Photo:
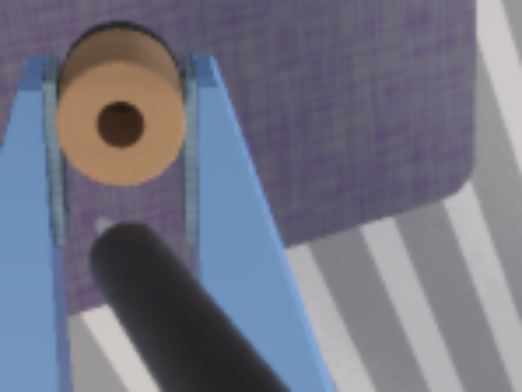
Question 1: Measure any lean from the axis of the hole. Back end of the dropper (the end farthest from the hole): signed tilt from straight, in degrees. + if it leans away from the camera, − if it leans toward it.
-8.1°

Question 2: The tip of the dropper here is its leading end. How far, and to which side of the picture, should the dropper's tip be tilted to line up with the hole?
10.4° to the right

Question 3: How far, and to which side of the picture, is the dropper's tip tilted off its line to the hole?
10.4° to the left

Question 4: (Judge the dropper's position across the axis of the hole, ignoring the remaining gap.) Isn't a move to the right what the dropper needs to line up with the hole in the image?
Yes

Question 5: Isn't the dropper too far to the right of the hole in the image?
No

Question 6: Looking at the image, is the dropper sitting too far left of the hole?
Yes

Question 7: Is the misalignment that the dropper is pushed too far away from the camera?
Yes

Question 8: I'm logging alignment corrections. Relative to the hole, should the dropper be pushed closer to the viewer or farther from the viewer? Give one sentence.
It should be pushed closer to the viewer.

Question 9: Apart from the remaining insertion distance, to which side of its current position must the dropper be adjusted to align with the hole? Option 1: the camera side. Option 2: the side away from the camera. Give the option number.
1
